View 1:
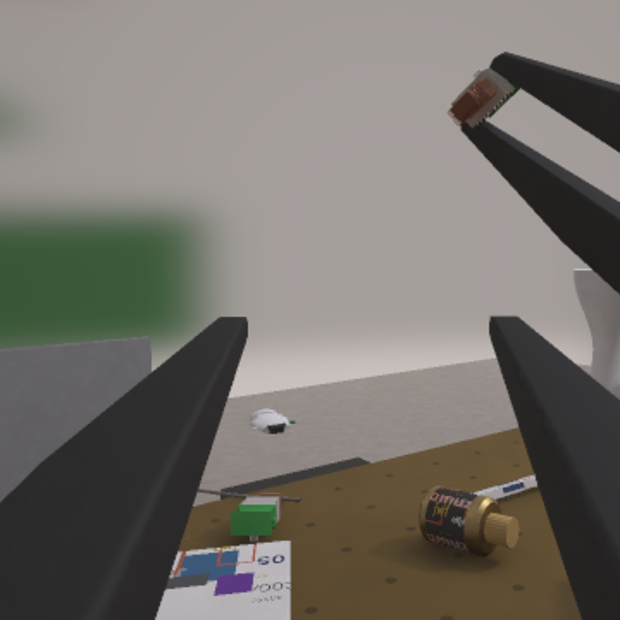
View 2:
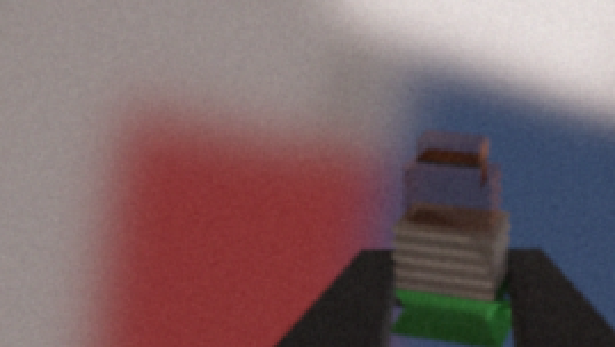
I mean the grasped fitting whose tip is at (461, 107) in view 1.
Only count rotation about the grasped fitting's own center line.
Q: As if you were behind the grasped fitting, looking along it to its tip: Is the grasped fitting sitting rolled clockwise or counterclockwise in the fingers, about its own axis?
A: Counterclockwise
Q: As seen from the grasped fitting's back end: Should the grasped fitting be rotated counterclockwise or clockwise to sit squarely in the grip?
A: Clockwise
